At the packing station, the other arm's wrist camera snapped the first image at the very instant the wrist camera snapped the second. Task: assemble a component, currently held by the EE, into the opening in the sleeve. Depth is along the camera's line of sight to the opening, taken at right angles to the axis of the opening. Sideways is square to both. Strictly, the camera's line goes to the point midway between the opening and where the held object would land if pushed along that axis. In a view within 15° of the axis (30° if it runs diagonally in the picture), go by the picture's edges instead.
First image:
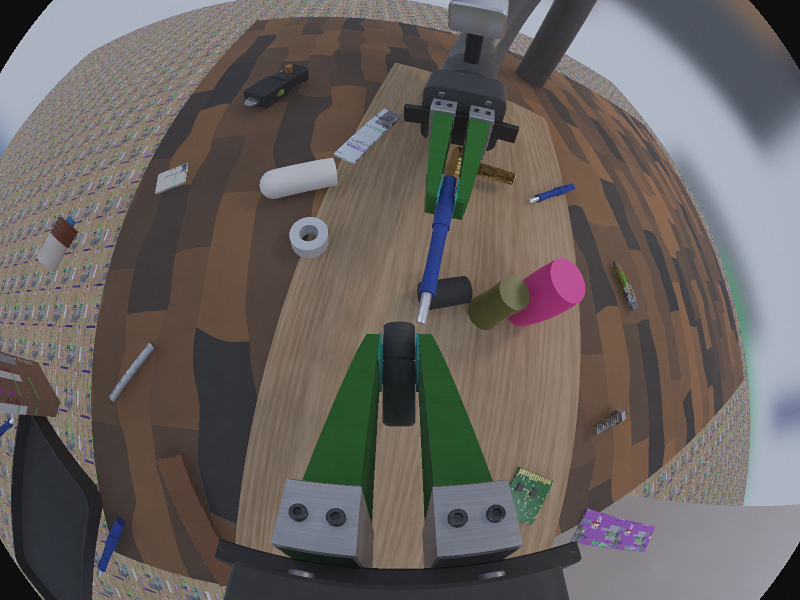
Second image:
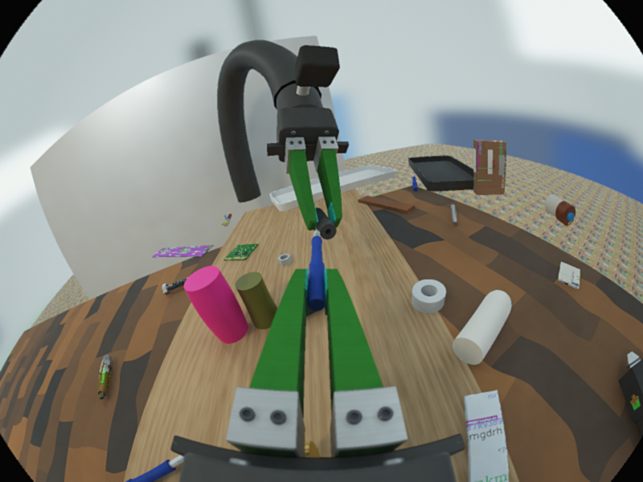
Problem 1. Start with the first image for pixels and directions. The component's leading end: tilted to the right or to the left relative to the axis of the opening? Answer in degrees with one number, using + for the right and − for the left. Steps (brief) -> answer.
Leading end at [420, 323]
50 mm back along its center line: [440, 231]
If it were straight, that would be at [418, 230]
The difference has a component of 21.6 px to the right
At about 1.91 px/mm, that's 21.6 / 1.91 = 11.3 mm
Its rear end leans asin(11.3 / 50) = 13° that way, so its leading end points to the left
Answer: -13
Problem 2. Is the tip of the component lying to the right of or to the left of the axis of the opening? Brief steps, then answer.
Leading end at [420, 323], opening at [399, 325]
Gap along the axis ≈ 1.0 mm
Pushed straight in, it lands at [420, 325]
Its miss has a component of 21.6 px to the right
Scale that way ≈ 2.2 px/mm
Offset = 21.6 / 2.2 = 9.8 mm
Answer: right
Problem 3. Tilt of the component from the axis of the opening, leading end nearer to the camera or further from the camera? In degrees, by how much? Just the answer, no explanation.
further, 2 degrees
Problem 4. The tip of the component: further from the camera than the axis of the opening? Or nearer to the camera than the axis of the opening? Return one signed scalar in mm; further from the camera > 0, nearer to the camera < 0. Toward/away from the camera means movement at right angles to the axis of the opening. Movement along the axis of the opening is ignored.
0.0
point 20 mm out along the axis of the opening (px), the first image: [399, 285]
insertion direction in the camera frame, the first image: [0.00, 0.94, -0.33]
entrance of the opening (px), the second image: [328, 231]
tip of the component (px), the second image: [316, 233]
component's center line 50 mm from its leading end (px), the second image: [316, 264]
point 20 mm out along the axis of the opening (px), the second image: [335, 242]
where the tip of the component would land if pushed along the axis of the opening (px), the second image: [316, 232]
